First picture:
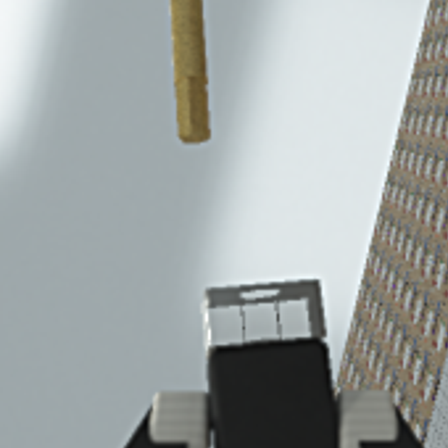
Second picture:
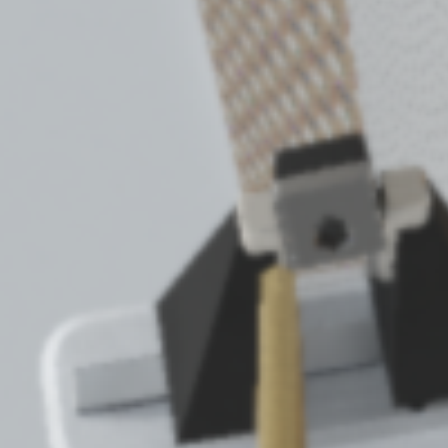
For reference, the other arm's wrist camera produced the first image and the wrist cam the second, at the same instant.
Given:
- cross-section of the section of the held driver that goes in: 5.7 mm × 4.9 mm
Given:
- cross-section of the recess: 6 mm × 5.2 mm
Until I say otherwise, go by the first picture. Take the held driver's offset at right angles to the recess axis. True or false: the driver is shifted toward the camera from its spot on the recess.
False
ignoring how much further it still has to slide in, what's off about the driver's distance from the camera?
it's too far
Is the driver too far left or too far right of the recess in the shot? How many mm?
Left, 7.6 mm
